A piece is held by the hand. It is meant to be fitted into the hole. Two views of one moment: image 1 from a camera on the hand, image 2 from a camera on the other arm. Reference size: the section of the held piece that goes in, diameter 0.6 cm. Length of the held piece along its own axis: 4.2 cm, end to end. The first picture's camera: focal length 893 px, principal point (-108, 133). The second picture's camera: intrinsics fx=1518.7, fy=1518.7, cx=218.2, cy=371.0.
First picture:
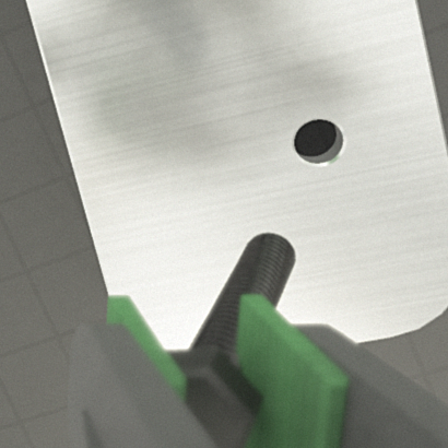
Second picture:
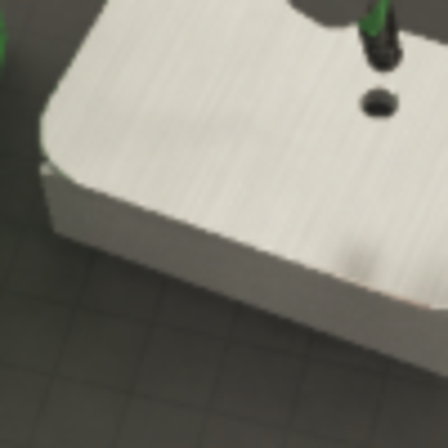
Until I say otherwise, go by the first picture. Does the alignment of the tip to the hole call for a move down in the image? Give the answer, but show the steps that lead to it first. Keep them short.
Tip at (270, 254), hole at (319, 142)
Gap along the axis ≈ 30.8 mm
Pushed straight in, it lands at (235, 184)
Its miss has a component of 46.6 px down in the image
Scale that way ≈ 6.3 px/mm
Offset = 46.6 / 6.3 = 7.4 mm
So: no
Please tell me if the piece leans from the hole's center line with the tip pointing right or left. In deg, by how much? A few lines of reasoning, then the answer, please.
Tip at (270, 254)
30 mm back along its center line: (218, 361)
If it were straight, that would be at (330, 369)
The difference has a component of 108.0 px left
At about 11.43 px/mm, that's 108.0 / 11.43 = 9.4 mm
Its rear end leans asin(9.4 / 30) = 18° that way, so its tip points right
So: 18° right
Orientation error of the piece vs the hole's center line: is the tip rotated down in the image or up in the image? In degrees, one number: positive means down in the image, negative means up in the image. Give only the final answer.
-2
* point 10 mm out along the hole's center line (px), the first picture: (335, 158)
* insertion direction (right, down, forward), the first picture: [0.22, -0.23, 0.95]
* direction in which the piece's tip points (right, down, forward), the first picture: [0.52, -0.23, 0.82]
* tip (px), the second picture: (384, 56)
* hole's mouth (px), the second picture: (379, 102)
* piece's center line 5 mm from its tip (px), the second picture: (381, 44)
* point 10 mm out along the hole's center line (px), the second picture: (383, 68)
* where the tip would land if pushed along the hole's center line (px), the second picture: (371, 164)
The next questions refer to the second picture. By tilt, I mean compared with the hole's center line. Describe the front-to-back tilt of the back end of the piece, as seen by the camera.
Leaning toward the camera
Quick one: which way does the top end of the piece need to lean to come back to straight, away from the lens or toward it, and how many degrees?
Away from the lens, 17°
